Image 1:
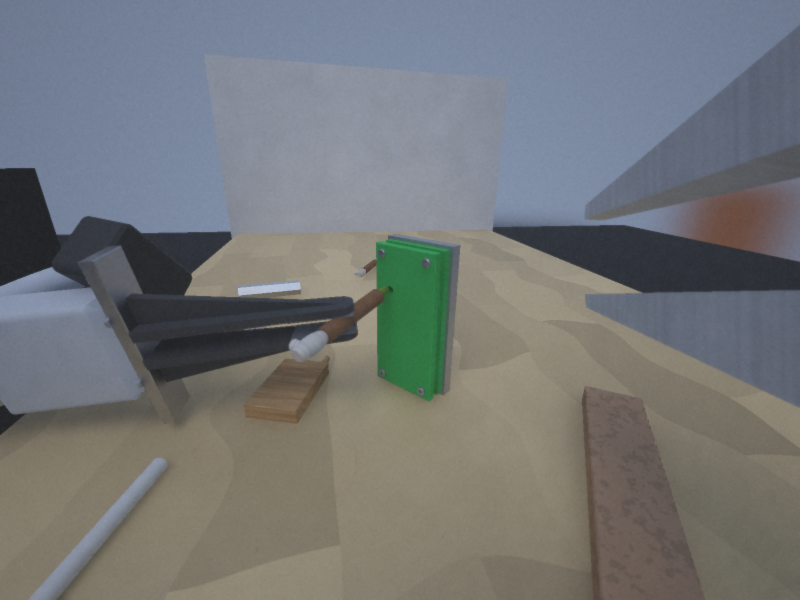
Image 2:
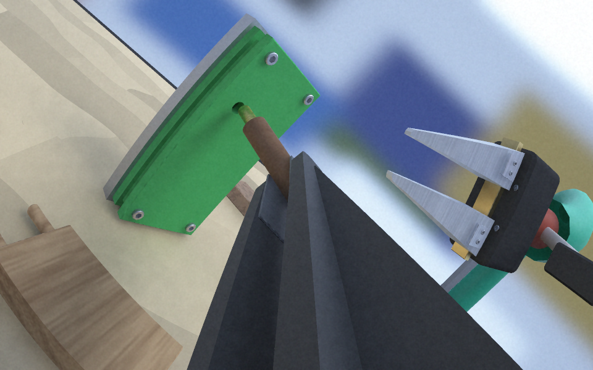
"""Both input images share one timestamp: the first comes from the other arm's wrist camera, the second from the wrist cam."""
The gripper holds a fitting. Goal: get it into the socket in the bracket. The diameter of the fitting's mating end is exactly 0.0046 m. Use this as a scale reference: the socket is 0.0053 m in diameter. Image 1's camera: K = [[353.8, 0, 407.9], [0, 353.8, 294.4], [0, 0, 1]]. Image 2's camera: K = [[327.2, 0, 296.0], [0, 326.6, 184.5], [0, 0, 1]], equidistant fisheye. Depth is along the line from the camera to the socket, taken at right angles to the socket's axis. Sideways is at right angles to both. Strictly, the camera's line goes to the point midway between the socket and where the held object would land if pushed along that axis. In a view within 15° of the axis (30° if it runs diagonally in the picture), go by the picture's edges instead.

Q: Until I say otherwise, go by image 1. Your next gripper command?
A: Swing the fitting's rear end 11.1 degrees toward the top of the picture and 2.5 degrees to the far side, pivoting on its tip. Move the fitting 1.2 mm toward the bottom of the picture. Then push it straight in.
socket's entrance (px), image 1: (389, 290)
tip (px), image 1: (386, 289)
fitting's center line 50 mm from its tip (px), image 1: (327, 333)
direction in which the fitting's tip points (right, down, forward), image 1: [0.51, -0.42, 0.75]
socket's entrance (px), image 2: (238, 108)
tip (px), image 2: (243, 109)
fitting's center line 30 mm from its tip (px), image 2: (284, 172)
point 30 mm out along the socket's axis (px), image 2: (282, 157)
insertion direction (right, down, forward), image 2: [-0.57, -0.65, 0.49]
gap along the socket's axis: 2.7 mm
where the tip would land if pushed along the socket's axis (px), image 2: (239, 105)
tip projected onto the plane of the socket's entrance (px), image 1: (389, 288)
